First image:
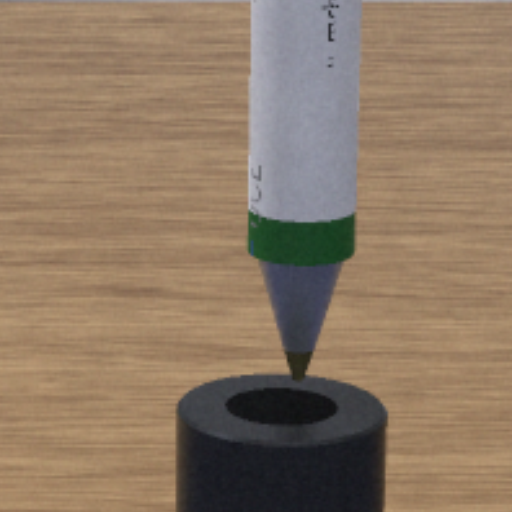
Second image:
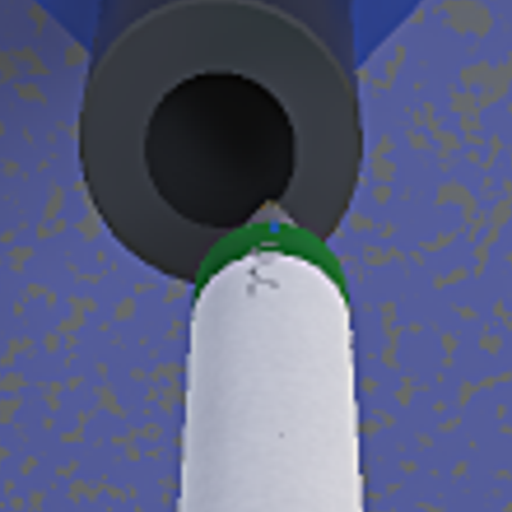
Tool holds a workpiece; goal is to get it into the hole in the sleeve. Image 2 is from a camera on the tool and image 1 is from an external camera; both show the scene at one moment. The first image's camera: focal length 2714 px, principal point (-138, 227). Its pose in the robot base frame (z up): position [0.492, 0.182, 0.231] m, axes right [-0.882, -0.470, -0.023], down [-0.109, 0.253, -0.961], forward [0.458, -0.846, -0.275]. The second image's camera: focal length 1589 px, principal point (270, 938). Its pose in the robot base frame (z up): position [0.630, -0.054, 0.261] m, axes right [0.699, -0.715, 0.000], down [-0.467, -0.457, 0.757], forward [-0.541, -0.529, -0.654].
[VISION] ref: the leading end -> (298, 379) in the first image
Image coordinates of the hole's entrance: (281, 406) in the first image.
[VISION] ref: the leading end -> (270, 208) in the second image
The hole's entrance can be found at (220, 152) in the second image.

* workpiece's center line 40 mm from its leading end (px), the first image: (305, 32)
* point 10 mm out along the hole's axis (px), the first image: (283, 321)
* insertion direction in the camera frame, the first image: [0.02, 0.96, 0.27]
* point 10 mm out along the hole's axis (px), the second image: (217, 208)
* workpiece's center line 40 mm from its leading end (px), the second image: (270, 481)
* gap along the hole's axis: 1 mm
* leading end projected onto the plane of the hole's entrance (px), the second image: (270, 200)
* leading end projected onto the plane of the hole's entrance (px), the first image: (297, 390)
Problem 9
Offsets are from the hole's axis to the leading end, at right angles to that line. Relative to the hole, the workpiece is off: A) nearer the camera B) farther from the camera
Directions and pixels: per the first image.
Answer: B
